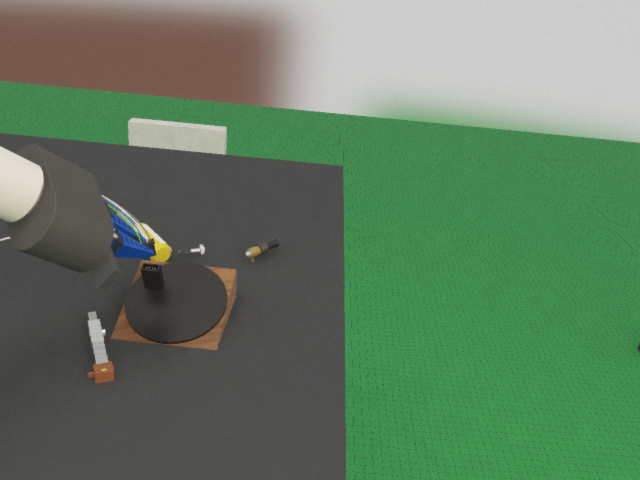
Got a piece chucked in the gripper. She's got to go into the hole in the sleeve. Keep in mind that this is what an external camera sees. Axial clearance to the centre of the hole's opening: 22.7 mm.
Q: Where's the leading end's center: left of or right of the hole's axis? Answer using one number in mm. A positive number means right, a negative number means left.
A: 0
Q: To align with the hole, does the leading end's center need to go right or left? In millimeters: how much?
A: 0 mm
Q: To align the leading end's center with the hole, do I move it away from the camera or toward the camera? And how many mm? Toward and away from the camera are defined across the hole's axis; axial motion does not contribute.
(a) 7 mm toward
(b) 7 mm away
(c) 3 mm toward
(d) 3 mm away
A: b
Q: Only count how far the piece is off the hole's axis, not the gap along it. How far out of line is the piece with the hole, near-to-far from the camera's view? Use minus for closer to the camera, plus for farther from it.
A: -7 mm
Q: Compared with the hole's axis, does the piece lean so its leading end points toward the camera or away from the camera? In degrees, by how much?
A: 0 degrees
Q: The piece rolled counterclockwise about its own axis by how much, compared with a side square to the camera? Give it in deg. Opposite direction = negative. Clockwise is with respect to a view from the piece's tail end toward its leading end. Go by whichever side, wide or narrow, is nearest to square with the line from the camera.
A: 8
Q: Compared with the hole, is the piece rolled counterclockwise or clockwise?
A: Counterclockwise
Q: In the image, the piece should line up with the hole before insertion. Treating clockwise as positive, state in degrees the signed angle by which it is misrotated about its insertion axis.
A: -32°
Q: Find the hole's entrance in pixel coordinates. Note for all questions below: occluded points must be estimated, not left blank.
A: [150, 266]
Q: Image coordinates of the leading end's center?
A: [148, 255]
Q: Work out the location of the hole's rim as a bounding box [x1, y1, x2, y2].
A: [142, 263, 158, 269]
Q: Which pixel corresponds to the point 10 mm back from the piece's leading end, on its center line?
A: [146, 247]
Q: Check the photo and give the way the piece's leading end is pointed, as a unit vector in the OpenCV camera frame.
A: [-0.06, 0.69, 0.72]
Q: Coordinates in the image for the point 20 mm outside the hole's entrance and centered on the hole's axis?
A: [147, 251]
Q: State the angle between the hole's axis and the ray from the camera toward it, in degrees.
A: 42
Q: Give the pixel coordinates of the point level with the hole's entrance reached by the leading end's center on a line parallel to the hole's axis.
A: [152, 272]
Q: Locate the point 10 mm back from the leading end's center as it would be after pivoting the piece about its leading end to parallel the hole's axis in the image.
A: [146, 247]
